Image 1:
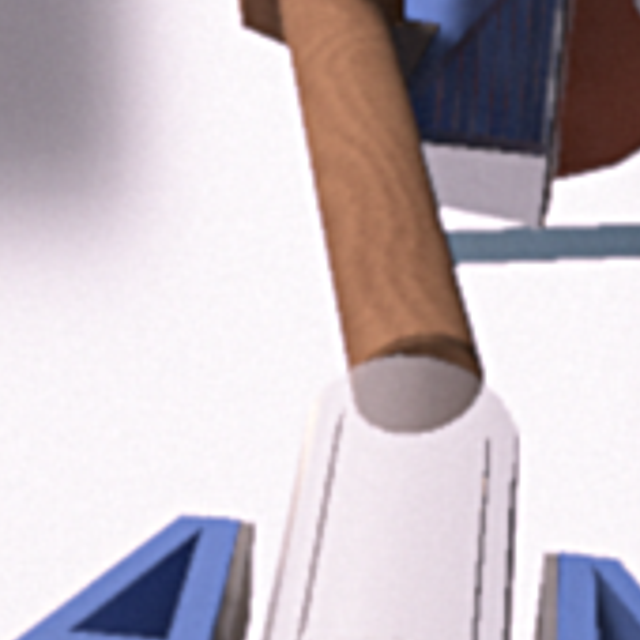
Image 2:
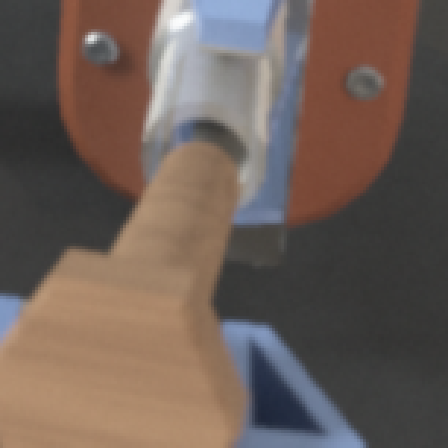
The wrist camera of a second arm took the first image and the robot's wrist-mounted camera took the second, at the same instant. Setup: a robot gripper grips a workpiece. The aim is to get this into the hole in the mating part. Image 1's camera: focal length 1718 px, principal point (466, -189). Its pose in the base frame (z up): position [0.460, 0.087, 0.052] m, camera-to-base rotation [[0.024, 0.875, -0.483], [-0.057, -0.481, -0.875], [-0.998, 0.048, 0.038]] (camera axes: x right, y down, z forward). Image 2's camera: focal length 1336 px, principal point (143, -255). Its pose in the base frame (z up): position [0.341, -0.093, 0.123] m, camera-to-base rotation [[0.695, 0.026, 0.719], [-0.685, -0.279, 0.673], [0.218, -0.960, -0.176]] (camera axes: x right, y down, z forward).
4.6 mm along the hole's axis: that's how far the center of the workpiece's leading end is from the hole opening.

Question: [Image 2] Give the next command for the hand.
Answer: Tilt the workpiece's back end 4 deg right and 15 deg away from the camera, pivoting on its tip. Then slide it straight in.
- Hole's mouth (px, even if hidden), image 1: (411, 444)
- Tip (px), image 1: (420, 389)
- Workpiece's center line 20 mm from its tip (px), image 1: (371, 181)
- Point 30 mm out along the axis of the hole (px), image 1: (447, 156)
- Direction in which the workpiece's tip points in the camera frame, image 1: [0.20, 0.44, -0.88]
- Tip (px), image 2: (199, 184)
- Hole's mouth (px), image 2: (203, 160)
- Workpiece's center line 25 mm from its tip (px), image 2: (164, 265)
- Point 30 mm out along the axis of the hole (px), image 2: (177, 349)
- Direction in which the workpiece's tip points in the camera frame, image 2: [0.15, 0.07, 0.99]
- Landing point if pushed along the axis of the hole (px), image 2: (202, 161)
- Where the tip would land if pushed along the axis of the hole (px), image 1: (413, 443)
